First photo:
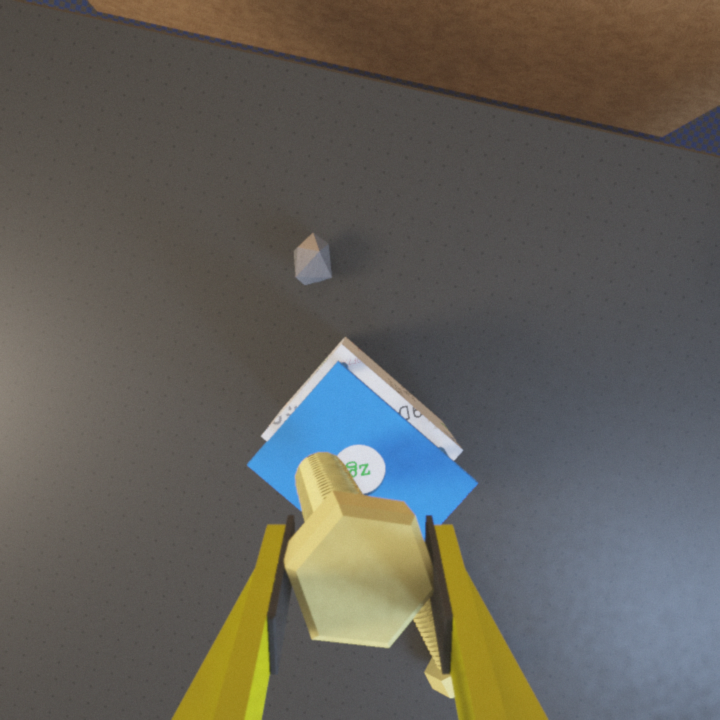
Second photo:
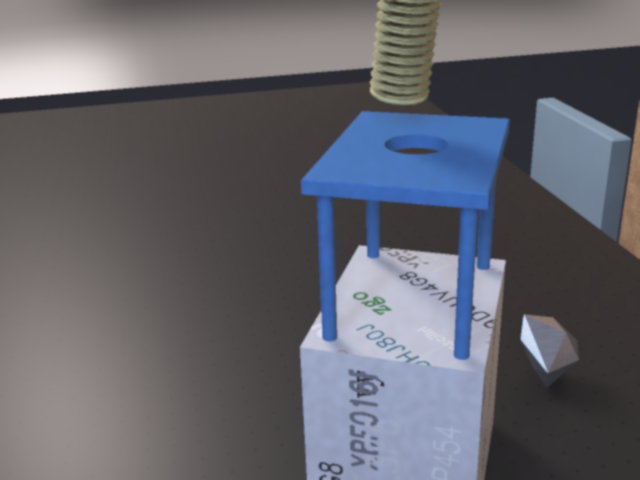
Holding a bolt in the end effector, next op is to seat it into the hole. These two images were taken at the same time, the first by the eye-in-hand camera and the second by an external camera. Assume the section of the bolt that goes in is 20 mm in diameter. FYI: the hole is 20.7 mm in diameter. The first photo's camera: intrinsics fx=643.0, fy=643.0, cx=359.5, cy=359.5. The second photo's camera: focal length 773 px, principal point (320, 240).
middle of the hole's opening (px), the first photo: (358, 471)
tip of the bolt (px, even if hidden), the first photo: (321, 477)
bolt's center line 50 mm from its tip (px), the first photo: (339, 519)
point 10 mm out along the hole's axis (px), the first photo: (358, 478)
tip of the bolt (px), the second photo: (398, 94)
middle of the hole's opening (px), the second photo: (416, 144)
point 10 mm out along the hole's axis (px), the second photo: (416, 114)
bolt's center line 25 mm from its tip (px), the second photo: (407, 19)
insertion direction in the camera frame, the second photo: [0.03, 0.90, 0.43]
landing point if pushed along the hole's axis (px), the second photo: (398, 132)
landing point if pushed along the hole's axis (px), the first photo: (323, 468)

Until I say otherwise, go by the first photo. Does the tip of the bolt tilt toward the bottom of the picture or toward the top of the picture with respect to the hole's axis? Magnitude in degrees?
down, 1°

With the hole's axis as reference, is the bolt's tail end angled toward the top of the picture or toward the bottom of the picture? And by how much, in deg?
up, 1°

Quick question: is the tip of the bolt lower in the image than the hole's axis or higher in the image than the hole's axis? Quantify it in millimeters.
higher, 1.1 mm

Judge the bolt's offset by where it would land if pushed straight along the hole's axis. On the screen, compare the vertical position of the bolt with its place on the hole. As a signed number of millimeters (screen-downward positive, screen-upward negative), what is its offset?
-1.1 mm

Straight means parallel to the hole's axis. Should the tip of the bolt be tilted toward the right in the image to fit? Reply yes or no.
yes

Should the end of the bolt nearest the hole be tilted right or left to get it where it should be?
right
